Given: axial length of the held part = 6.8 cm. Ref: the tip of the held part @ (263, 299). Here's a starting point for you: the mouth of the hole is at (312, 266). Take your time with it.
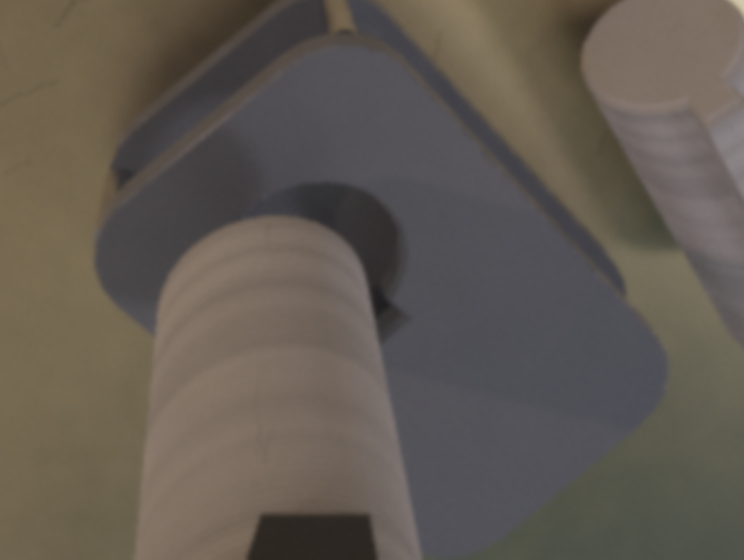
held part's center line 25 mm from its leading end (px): (273, 482)
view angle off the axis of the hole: 45°
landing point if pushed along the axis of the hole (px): (259, 226)

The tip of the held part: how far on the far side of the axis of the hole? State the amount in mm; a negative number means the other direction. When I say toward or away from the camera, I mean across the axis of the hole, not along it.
-9.7

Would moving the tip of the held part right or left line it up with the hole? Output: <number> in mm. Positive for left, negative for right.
-8.0

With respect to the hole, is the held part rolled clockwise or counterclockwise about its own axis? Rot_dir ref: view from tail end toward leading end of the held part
clockwise

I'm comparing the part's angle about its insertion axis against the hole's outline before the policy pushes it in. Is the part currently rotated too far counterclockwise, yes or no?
No.
